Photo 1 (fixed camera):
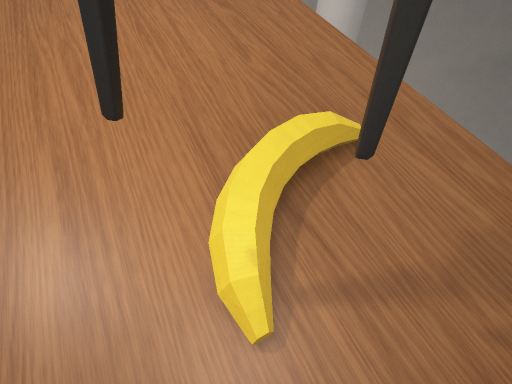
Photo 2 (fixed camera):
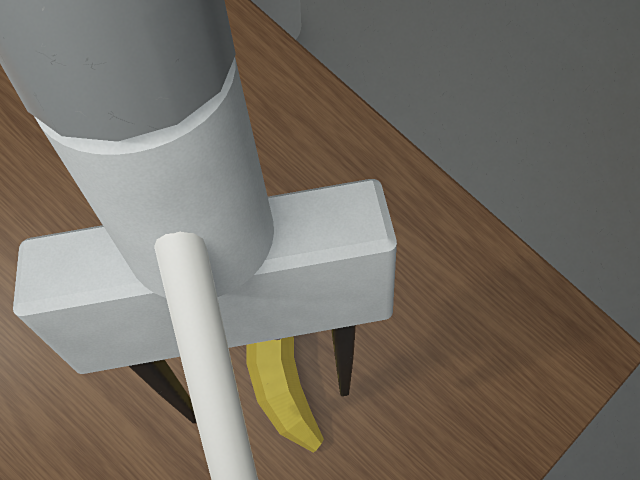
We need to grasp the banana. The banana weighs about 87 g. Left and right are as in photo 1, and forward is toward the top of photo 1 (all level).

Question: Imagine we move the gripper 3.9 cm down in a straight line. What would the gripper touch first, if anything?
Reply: Nothing
